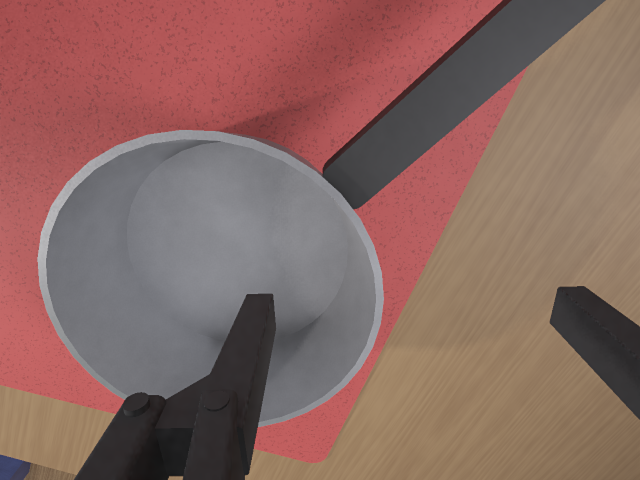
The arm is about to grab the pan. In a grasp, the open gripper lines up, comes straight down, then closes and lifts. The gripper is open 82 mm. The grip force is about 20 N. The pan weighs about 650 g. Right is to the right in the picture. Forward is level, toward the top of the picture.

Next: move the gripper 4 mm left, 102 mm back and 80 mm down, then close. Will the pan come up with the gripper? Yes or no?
No
